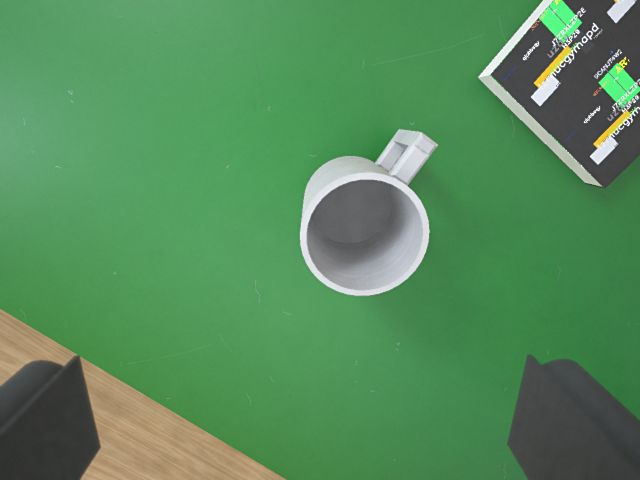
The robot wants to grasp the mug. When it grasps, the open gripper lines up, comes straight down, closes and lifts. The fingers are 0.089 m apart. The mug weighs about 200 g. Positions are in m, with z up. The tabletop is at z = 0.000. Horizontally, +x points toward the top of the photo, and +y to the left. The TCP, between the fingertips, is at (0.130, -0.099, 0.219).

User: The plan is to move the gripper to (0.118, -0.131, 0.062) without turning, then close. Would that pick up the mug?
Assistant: Yes.

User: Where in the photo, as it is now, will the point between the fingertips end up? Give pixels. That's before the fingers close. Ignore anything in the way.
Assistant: (362, 231)

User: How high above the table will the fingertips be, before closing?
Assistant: 0.062 m

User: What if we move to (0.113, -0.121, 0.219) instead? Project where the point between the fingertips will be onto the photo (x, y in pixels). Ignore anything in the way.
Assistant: (405, 460)

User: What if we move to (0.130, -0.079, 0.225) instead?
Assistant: (203, 424)

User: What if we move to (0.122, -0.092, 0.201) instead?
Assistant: (283, 372)

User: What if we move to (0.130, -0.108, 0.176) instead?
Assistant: (336, 302)
